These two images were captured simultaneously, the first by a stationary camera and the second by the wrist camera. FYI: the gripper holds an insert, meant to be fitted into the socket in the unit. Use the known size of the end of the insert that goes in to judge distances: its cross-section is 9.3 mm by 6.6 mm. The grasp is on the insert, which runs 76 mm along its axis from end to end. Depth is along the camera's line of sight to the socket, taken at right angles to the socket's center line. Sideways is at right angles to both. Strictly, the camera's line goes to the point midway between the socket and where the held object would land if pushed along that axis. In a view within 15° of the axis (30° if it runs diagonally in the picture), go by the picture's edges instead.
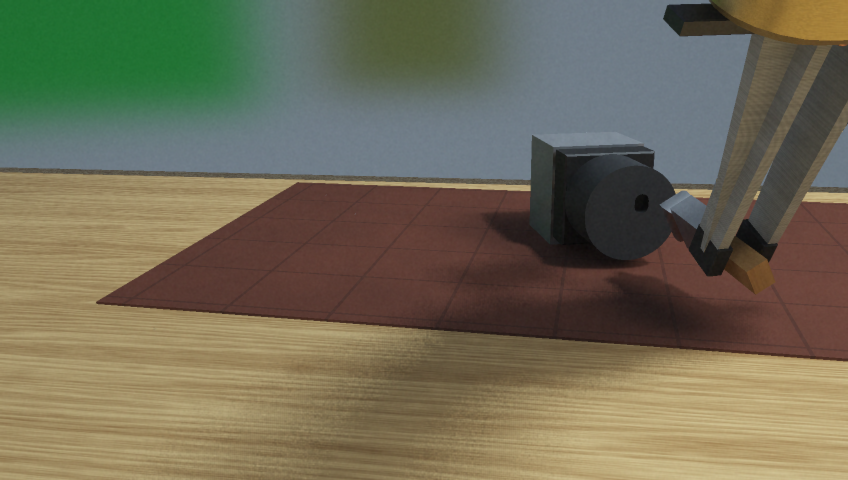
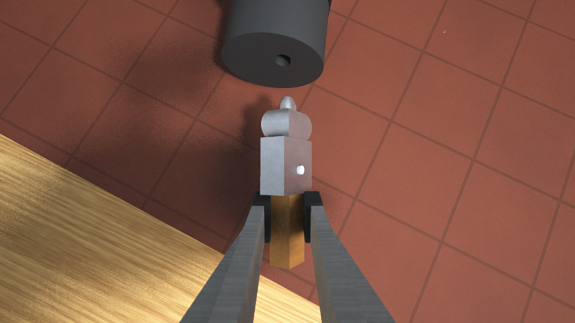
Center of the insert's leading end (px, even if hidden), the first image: (668, 205)
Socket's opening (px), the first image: (641, 203)
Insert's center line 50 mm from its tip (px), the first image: (725, 249)
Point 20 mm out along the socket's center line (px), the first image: (657, 213)
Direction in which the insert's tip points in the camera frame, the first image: [-0.25, -0.43, 0.87]
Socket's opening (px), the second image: (282, 60)
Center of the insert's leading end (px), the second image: (287, 97)
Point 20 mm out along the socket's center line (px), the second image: (278, 97)
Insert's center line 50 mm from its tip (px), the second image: (287, 205)
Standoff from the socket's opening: 21.5 mm
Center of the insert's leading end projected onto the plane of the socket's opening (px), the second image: (292, 56)
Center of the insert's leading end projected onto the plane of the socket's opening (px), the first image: (650, 195)
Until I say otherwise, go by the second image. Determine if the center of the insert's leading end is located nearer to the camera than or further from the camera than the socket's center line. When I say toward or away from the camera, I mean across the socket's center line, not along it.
Nearer
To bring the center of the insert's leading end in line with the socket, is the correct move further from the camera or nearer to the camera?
Further
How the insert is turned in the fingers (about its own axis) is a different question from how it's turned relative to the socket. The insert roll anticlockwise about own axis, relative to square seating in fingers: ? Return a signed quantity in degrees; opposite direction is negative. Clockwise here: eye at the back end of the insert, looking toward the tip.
31
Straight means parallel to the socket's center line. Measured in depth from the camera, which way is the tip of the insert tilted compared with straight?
Toward the camera
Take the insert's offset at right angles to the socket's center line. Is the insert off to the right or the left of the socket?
It's off to the right.
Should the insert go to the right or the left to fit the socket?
It should go to the left.
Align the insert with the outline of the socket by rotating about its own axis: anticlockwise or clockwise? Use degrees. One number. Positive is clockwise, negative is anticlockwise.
31
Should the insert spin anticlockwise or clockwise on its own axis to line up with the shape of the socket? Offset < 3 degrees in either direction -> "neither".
Clockwise
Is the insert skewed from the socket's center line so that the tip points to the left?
Yes
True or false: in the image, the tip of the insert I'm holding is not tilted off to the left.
False
